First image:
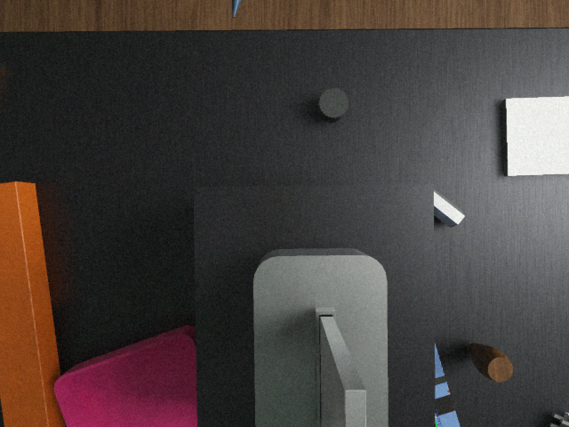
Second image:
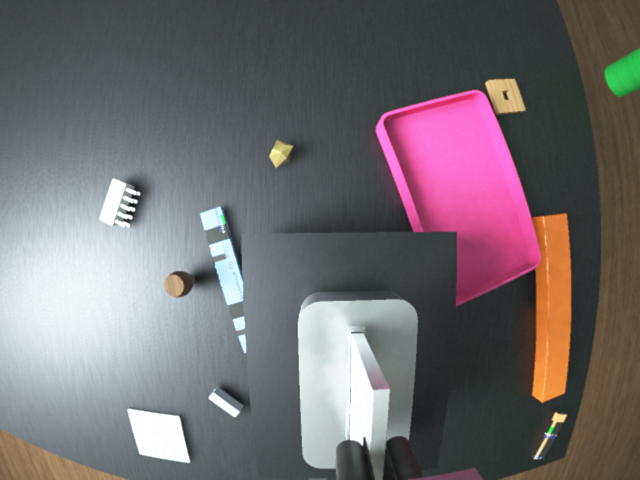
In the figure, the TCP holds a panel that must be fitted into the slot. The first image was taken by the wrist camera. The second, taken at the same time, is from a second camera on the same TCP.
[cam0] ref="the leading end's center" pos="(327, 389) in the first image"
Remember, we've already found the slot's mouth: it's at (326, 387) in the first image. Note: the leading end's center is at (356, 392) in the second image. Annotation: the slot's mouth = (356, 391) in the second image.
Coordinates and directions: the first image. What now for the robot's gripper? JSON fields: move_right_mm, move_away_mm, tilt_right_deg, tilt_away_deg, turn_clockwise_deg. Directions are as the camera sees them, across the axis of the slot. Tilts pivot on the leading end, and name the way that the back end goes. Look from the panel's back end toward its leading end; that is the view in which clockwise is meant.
{"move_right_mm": -0.1, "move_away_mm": -0.1, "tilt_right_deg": 0, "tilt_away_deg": 0, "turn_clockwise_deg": 0}
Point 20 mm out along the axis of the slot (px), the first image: (333, 413)
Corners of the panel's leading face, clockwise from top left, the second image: (351, 333), (363, 333), (360, 442), (349, 442)
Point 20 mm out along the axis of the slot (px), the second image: (360, 410)
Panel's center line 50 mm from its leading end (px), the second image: (371, 449)
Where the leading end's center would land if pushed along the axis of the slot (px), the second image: (356, 391)
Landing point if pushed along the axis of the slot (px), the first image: (326, 387)
